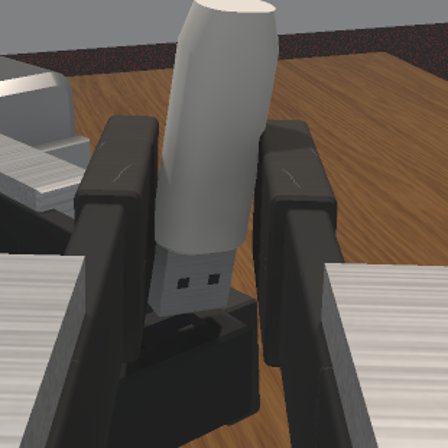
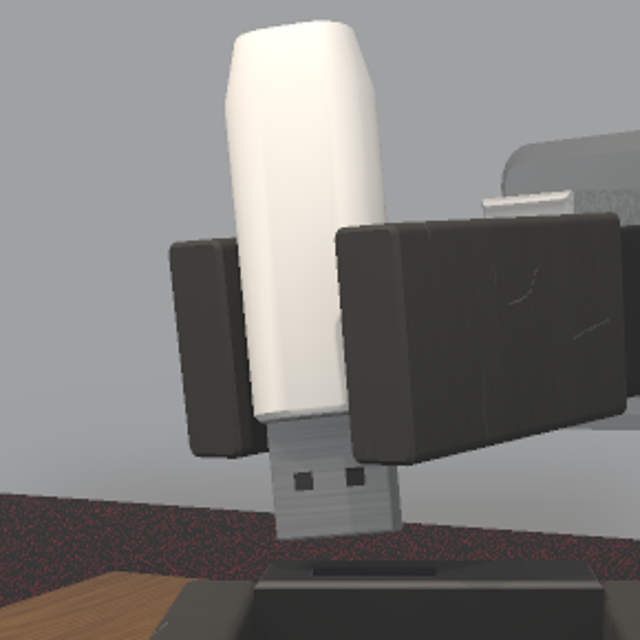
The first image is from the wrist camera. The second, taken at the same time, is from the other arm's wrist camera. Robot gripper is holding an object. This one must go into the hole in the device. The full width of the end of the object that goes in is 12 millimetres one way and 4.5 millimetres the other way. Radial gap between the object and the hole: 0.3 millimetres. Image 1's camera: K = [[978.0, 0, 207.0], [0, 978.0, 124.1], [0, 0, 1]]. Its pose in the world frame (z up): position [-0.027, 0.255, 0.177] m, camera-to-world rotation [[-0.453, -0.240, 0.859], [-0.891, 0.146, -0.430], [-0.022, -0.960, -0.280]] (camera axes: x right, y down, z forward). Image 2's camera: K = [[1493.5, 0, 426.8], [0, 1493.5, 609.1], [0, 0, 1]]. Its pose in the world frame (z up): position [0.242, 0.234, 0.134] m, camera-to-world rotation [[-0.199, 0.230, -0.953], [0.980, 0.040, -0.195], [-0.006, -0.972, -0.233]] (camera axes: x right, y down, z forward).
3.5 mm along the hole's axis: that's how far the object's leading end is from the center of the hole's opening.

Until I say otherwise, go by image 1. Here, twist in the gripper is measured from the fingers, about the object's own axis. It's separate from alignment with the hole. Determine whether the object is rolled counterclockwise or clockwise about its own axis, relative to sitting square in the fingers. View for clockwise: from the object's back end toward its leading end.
Counterclockwise
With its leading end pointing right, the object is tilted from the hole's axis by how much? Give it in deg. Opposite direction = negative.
-8
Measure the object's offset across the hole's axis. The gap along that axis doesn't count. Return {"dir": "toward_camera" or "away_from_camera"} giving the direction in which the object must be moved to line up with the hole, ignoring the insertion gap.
{"dir": "toward_camera"}
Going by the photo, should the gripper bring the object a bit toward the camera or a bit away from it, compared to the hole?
A bit toward the camera, 1.2 mm.
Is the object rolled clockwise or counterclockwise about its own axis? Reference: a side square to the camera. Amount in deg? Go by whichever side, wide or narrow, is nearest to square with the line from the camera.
31° counterclockwise
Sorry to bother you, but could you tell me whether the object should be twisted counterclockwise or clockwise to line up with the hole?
Counterclockwise
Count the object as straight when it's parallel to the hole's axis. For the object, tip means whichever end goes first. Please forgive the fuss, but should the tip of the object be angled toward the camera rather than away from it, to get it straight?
Yes
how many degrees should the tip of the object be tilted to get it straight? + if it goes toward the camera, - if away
+2°
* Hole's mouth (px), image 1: (166, 329)
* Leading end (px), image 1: (187, 305)
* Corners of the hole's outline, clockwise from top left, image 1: (123, 335), (188, 310), (207, 322), (142, 349)
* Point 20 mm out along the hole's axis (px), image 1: (165, 212)
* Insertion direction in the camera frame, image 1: [0.00, 0.95, 0.32]
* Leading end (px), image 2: (340, 535)
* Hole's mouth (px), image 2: (373, 571)
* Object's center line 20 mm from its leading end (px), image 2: (322, 335)
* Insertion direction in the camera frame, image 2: [0.00, 0.98, 0.18]
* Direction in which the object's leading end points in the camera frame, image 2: [0.09, 0.99, 0.07]
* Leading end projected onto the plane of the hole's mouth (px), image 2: (340, 570)
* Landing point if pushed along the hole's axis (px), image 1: (187, 324)
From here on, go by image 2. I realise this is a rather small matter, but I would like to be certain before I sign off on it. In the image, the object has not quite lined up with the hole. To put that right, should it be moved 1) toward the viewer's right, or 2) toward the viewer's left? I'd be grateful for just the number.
1
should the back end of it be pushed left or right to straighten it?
right
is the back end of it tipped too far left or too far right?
left
